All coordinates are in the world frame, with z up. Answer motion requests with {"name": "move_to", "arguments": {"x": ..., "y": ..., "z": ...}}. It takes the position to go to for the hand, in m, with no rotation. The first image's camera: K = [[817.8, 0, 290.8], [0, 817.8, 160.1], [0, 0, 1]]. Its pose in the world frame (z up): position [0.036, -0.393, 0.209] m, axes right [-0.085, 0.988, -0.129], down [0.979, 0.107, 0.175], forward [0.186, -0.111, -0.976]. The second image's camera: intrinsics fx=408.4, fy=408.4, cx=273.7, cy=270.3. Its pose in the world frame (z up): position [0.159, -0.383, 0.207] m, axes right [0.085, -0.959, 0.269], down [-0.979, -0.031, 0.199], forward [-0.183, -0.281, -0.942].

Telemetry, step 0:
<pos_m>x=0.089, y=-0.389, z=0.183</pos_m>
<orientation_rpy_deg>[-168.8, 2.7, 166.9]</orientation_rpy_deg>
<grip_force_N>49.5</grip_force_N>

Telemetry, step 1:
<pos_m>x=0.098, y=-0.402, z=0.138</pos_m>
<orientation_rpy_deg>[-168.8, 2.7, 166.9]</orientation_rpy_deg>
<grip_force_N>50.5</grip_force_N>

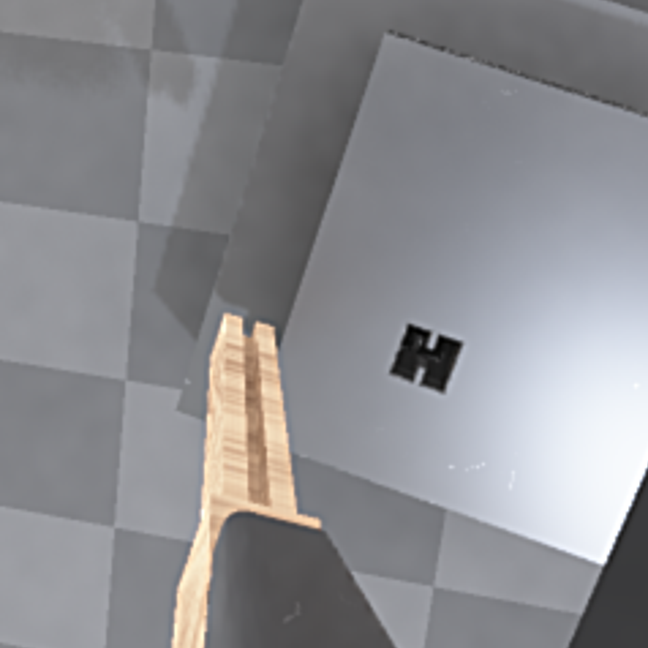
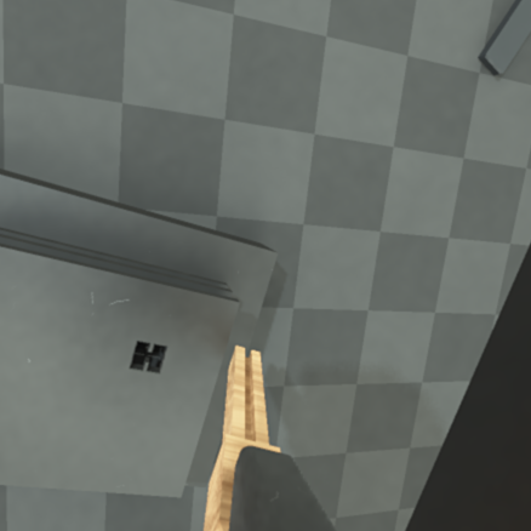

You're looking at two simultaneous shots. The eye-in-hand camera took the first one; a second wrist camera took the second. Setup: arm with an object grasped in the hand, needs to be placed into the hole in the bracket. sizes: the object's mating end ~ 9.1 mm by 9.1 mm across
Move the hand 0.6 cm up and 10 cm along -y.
{"name": "move_to", "arguments": {"x": 0.098, "y": -0.502, "z": 0.144}}
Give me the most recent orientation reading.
[-168.8, 2.7, 166.9]
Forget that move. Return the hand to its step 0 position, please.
{"name": "move_to", "arguments": {"x": 0.089, "y": -0.389, "z": 0.183}}
